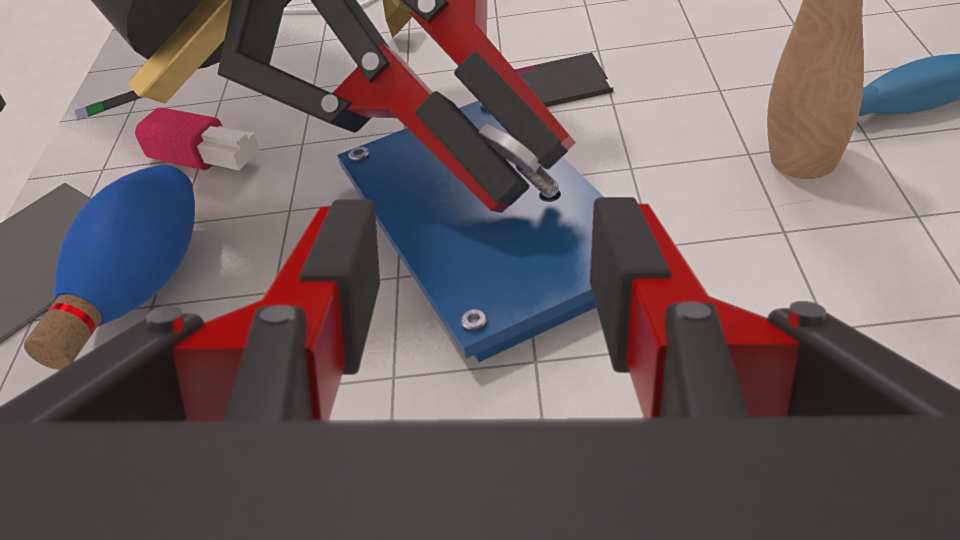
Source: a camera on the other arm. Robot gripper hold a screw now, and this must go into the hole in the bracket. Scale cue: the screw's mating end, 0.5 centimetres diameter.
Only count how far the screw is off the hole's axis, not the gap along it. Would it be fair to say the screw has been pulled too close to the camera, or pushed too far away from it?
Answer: pulled
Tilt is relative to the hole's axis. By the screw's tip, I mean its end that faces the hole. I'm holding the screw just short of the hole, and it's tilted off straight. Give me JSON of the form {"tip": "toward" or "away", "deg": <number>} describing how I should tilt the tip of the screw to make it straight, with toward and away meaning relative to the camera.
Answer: {"tip": "toward", "deg": 12}
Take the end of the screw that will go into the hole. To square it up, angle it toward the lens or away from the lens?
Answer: Toward the lens
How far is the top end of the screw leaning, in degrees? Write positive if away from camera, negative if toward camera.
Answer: -12°
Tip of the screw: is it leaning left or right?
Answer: Right.
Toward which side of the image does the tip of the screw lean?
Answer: Right
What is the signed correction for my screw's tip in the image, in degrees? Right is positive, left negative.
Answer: -29°
